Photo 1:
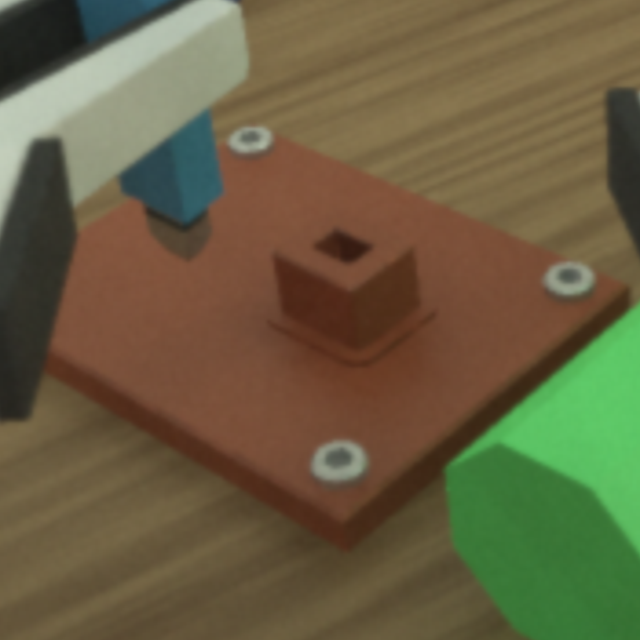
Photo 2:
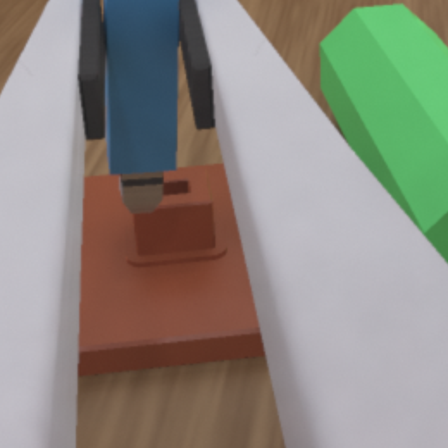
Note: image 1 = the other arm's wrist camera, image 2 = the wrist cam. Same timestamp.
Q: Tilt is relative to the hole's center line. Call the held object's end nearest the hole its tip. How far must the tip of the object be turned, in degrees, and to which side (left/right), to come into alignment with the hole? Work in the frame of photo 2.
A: 5 degrees, right
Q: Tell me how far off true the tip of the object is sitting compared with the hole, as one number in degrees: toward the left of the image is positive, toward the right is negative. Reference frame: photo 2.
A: 5°
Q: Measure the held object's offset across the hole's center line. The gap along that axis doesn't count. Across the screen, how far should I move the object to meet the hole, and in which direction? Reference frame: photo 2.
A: 5 mm to the right
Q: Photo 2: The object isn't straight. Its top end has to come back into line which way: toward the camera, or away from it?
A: away
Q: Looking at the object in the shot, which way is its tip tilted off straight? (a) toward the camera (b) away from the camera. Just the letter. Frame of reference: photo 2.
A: b
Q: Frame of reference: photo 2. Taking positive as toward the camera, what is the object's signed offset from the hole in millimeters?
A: +20 mm
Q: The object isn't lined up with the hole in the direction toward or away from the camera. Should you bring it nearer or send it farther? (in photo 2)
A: Farther
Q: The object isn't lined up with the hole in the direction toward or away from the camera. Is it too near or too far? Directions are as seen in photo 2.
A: Too near
